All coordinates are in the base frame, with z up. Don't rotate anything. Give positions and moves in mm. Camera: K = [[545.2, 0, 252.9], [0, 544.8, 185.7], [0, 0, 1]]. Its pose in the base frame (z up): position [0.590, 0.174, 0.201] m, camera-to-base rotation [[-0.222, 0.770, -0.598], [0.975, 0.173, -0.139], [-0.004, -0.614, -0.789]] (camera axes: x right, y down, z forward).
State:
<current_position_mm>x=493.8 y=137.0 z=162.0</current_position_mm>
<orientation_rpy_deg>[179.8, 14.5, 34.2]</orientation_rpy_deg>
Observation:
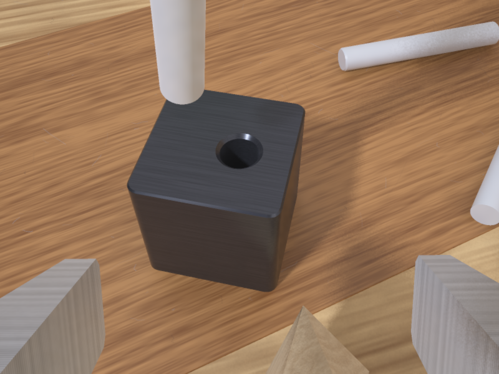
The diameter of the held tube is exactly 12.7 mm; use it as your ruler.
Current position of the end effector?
x=493.8 y=137.0 z=162.0

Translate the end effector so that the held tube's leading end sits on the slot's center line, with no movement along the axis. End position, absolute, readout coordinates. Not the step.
x=478.6 y=149.1 z=162.0

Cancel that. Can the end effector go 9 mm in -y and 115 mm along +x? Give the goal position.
x=608.8 y=128.0 z=162.0

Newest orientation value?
[179.8, 14.5, 34.2]
